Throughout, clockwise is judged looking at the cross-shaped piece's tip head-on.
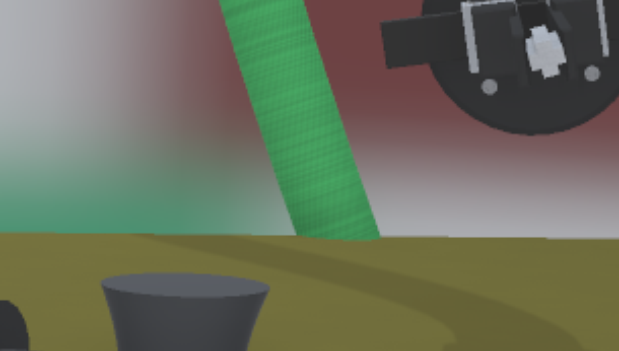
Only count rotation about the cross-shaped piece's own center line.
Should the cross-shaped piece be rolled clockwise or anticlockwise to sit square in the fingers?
Clockwise
